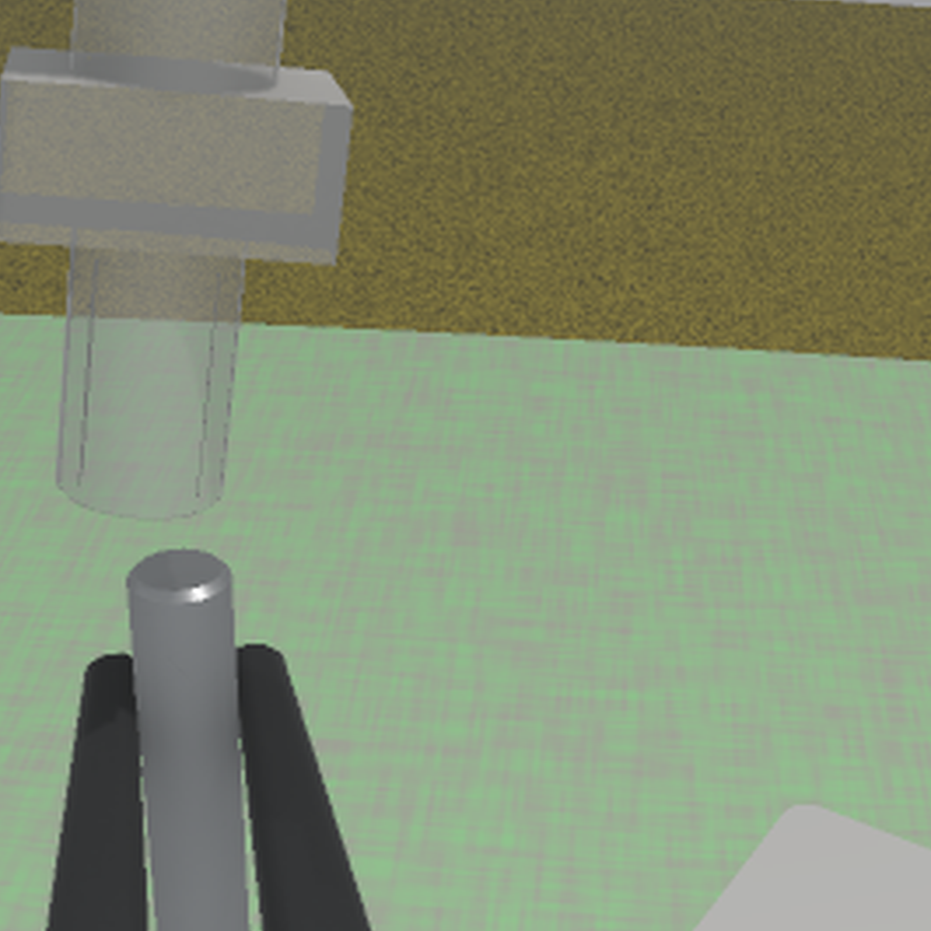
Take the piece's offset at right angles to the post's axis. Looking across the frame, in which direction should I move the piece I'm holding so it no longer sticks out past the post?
To the right.
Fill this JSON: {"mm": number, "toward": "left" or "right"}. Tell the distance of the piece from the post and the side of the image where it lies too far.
{"mm": 3, "toward": "left"}
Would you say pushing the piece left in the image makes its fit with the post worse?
Yes
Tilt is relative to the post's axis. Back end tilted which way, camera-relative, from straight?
Away from the camera.
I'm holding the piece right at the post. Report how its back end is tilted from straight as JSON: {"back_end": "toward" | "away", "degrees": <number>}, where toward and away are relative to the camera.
{"back_end": "away", "degrees": 3}
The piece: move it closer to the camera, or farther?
Farther
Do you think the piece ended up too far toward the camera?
Yes
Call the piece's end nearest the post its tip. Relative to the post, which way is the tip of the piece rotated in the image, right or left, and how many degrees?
Left, 8 degrees
